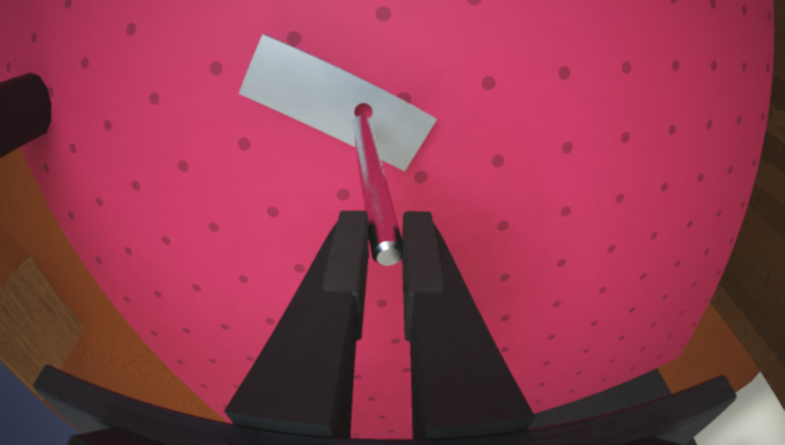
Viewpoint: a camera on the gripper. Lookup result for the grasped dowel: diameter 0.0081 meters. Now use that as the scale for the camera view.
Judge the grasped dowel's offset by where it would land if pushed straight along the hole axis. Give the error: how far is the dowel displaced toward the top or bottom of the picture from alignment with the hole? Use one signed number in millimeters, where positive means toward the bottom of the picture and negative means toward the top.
-1.1 mm

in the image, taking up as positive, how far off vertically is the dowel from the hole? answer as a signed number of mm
+1.1 mm

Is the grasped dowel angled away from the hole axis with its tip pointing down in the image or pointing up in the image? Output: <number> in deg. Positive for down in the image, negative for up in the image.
-8.2

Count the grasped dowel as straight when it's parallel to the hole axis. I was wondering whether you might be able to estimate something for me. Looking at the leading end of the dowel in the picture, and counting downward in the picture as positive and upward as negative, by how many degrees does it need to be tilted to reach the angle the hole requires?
+8.2°

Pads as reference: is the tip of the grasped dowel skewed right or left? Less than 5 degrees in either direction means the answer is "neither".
Left

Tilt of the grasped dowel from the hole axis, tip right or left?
Left

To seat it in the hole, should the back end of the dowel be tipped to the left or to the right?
left

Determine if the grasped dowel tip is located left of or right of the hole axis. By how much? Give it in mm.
0.2 mm right
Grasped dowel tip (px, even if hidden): (361, 123)
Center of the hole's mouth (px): (363, 112)
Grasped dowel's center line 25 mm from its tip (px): (367, 150)
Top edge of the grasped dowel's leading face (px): (361, 116)
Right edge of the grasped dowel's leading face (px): (368, 122)
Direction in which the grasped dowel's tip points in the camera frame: [-0.16, -0.64, 0.75]
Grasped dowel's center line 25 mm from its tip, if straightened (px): (358, 141)
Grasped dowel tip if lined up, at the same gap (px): (361, 125)
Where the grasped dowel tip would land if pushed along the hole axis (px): (363, 109)
